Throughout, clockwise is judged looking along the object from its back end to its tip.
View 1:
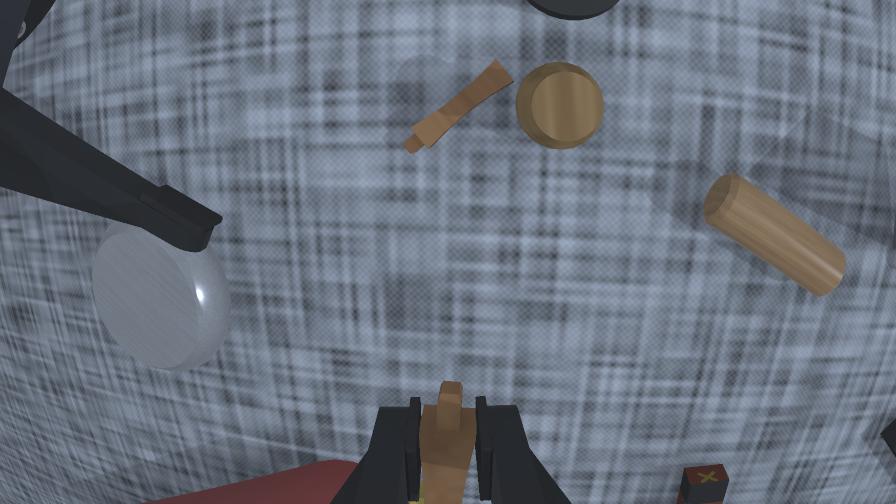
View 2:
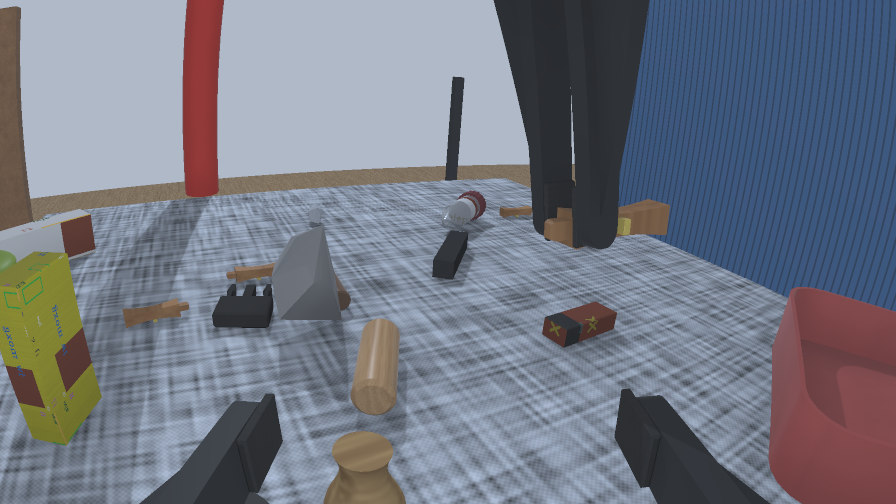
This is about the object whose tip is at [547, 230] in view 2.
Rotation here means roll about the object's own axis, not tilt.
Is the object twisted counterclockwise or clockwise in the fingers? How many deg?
5° counterclockwise
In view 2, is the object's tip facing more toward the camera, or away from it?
Toward
